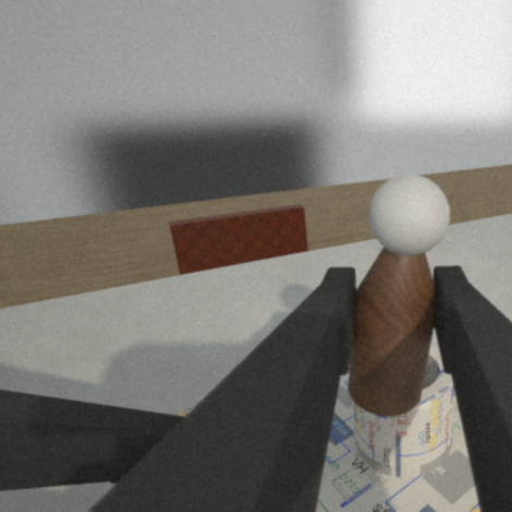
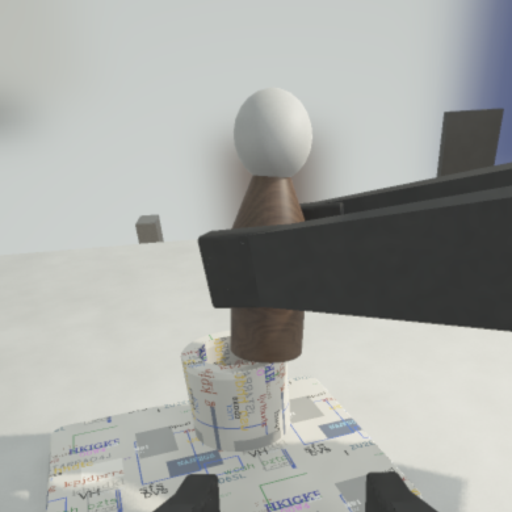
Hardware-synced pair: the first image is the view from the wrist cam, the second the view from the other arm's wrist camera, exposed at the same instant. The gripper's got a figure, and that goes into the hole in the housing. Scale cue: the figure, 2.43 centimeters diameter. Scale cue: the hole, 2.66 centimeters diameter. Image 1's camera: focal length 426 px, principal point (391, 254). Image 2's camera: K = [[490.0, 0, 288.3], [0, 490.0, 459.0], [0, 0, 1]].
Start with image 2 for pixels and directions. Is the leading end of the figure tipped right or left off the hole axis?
left

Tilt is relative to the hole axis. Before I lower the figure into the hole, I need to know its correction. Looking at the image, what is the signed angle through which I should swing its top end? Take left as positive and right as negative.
6°

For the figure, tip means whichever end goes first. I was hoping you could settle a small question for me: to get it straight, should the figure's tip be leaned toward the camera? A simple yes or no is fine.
No

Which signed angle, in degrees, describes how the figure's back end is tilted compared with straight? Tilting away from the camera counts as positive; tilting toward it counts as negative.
+5°

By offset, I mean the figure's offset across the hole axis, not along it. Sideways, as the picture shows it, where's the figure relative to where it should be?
Too far right

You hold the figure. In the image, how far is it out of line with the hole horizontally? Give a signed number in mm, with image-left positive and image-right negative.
-11 mm

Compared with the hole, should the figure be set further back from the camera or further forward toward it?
Further back

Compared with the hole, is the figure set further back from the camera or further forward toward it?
Further forward
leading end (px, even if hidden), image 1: (384, 389)
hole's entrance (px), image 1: (403, 368)
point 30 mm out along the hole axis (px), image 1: (403, 296)
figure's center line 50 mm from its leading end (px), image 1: (403, 253)
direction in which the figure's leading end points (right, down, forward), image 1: [-0.11, 0.90, 0.42]
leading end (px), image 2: (266, 351)
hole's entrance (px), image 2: (233, 349)
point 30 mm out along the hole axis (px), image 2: (223, 264)
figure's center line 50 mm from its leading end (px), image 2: (271, 183)
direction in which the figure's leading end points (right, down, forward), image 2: [-0.05, 0.86, 0.51]
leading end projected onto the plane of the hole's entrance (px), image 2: (267, 361)
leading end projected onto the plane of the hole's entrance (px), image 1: (384, 398)

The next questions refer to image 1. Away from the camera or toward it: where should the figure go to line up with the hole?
Away from it

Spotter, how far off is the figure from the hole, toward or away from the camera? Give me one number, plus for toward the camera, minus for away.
+16 mm
